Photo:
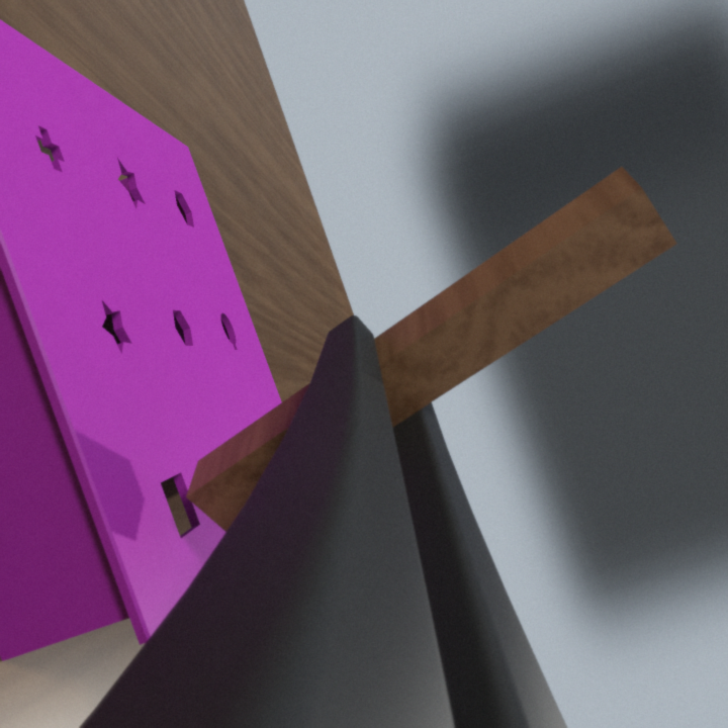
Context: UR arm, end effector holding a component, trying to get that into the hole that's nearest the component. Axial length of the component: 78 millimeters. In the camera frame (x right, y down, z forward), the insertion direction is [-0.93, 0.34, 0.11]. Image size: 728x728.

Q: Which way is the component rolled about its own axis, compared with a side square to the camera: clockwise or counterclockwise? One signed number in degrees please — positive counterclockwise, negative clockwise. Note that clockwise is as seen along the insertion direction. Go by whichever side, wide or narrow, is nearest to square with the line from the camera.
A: 25.3
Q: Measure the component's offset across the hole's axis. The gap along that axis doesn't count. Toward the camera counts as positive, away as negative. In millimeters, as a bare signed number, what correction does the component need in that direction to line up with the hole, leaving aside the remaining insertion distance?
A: -5.5
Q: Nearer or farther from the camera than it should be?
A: nearer
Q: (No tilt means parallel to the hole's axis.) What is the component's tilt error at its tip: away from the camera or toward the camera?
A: The tip is off by 13.0° away from the camera.
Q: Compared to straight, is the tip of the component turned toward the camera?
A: No
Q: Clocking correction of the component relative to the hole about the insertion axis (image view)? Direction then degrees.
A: CW 26.9 deg
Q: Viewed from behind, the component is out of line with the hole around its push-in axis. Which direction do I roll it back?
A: Clockwise
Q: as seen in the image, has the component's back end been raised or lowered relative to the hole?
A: it's been raised.
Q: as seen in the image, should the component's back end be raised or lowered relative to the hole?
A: it should be lowered.
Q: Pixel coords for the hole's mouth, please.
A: (181, 504)
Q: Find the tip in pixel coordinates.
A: (212, 496)
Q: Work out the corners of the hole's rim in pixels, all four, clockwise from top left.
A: (160, 482), (181, 472), (200, 524), (180, 538)
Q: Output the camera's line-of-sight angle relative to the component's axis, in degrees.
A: 57.3 degrees
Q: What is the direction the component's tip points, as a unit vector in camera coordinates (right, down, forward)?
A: [-0.79, 0.53, 0.31]
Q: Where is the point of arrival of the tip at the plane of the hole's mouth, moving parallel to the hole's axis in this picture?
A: (169, 512)
